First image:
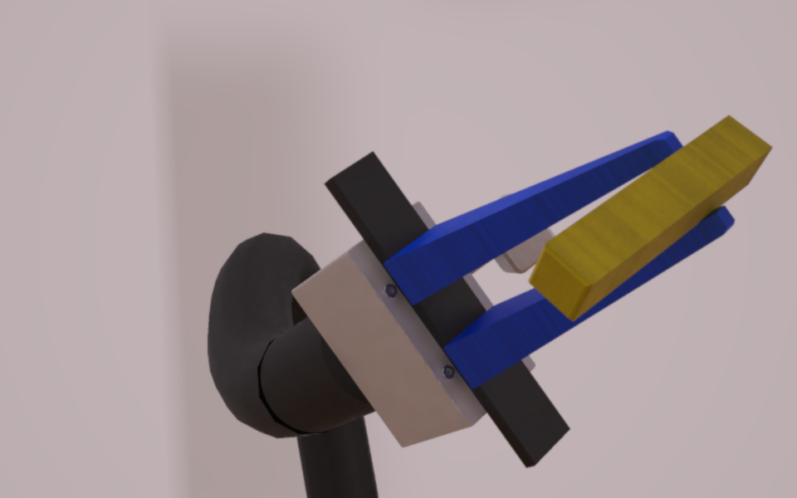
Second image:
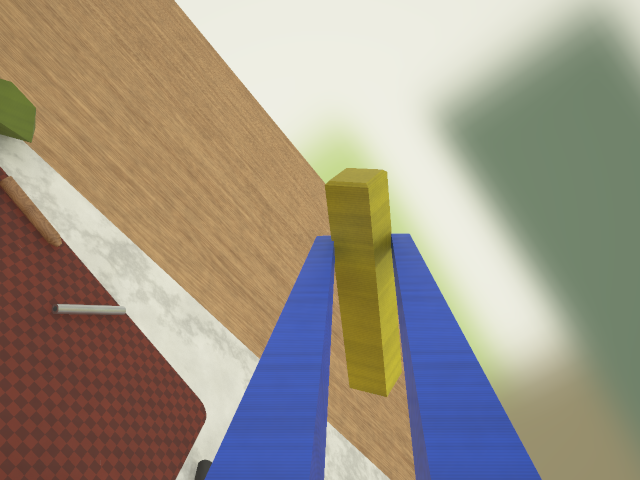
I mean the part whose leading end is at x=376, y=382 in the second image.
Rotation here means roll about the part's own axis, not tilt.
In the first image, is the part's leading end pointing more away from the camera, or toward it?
toward
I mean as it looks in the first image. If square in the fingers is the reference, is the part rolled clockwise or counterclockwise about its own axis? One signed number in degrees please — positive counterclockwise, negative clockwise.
25
